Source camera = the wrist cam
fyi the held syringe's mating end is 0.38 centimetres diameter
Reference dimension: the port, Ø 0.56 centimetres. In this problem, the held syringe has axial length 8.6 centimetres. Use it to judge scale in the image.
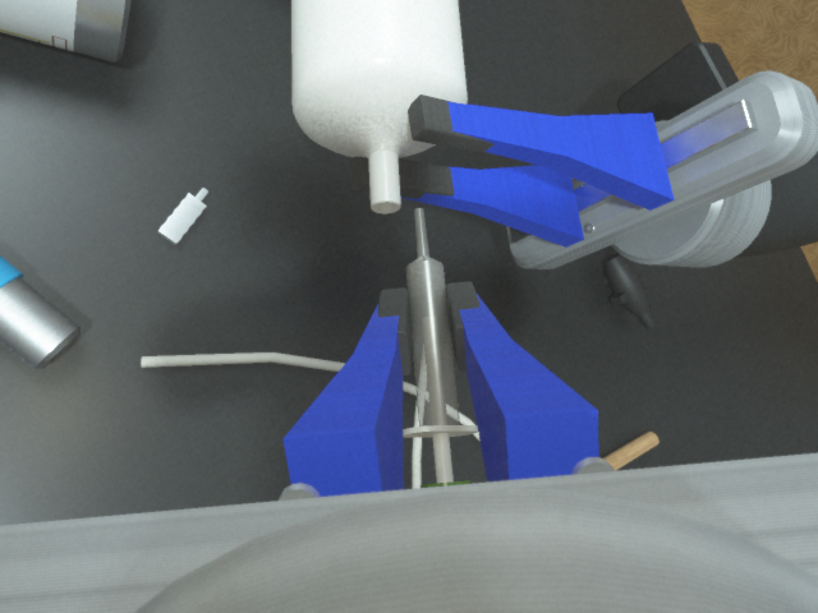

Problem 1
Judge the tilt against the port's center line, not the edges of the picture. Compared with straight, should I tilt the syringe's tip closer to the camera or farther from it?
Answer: Closer to the camera.
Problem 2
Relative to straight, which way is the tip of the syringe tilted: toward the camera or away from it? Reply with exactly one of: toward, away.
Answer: away
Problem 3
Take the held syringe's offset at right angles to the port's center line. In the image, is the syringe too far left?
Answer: No
